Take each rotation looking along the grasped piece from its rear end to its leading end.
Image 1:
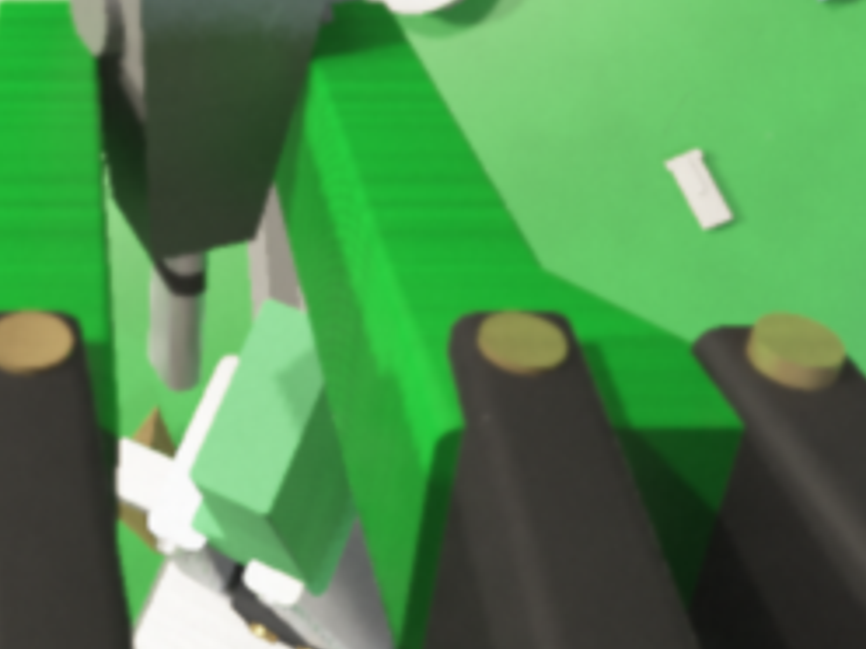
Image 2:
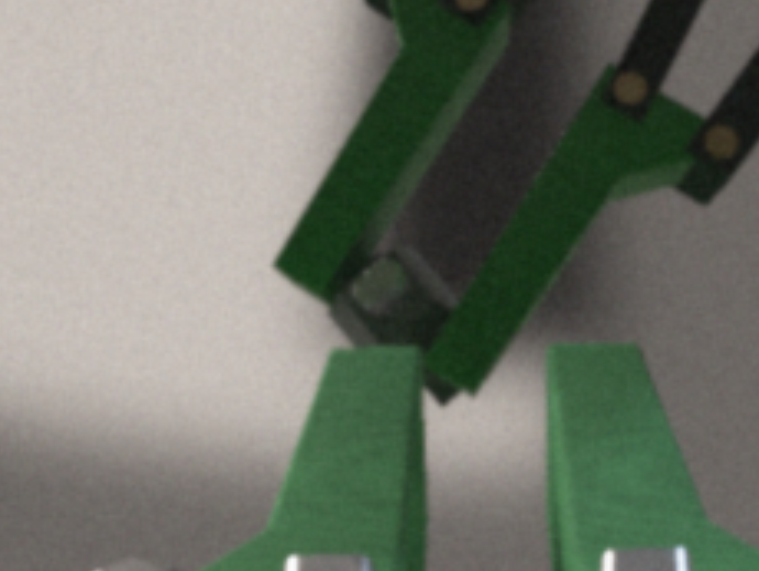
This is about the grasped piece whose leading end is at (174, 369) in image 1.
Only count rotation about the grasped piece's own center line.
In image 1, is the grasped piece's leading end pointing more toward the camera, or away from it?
away
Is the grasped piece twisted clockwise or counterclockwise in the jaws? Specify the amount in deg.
18.2° counterclockwise
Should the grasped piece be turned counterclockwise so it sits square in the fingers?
no
